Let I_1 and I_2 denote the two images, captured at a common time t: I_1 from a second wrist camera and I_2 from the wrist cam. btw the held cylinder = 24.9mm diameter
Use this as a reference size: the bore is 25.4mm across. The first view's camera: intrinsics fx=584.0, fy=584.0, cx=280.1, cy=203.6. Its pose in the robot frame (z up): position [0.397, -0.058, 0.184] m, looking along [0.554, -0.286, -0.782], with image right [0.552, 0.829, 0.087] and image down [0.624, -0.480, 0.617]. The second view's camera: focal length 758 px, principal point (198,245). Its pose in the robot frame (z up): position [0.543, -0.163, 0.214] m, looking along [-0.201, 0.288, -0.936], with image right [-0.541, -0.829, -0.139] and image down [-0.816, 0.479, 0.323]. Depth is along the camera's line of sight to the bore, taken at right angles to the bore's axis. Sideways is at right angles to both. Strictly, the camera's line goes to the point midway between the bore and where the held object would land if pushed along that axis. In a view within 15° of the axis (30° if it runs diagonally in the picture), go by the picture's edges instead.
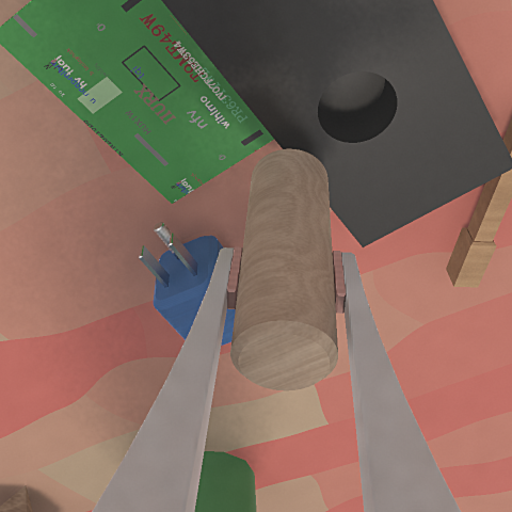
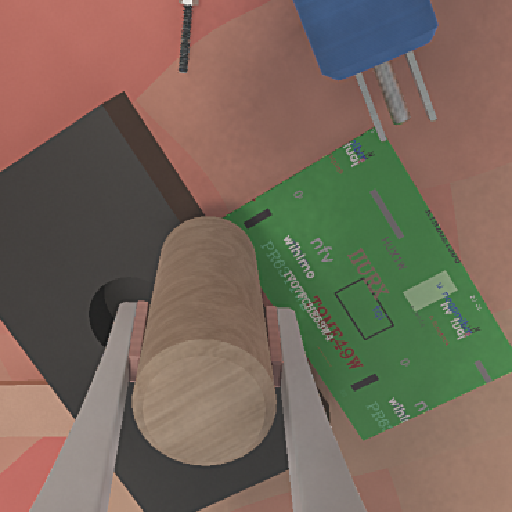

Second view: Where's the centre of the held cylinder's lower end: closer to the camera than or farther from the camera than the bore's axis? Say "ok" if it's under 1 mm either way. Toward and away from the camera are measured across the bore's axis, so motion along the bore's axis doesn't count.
Closer

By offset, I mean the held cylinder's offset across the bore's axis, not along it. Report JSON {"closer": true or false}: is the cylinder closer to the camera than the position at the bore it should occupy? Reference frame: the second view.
{"closer": true}

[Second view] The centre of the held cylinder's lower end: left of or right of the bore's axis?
Right

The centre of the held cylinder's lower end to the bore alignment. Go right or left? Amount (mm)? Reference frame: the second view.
11.8 mm left

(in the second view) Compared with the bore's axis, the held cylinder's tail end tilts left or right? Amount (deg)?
6° right

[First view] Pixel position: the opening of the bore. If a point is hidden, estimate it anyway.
(357,108)

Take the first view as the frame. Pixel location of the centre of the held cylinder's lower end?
(289,177)

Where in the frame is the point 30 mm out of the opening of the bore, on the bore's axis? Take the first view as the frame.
(378,162)

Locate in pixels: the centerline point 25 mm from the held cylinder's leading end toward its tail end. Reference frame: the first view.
(288,227)

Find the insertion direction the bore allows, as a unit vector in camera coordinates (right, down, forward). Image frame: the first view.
[-0.09, -0.62, 0.78]

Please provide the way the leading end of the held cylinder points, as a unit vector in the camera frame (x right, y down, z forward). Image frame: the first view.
[0.03, -0.61, 0.79]

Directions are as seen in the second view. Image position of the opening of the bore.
(132,319)

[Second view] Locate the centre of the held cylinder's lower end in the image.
(208,259)

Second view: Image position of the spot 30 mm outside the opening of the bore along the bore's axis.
(105,369)

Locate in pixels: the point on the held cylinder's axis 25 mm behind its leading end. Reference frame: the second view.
(207,297)

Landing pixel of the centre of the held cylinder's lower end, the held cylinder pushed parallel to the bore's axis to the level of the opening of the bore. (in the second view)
(210,252)

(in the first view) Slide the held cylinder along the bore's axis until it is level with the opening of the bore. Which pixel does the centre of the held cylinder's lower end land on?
(288,167)

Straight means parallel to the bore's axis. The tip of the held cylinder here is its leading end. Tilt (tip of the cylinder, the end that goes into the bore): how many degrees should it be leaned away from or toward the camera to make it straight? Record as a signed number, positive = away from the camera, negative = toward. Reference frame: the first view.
-2°
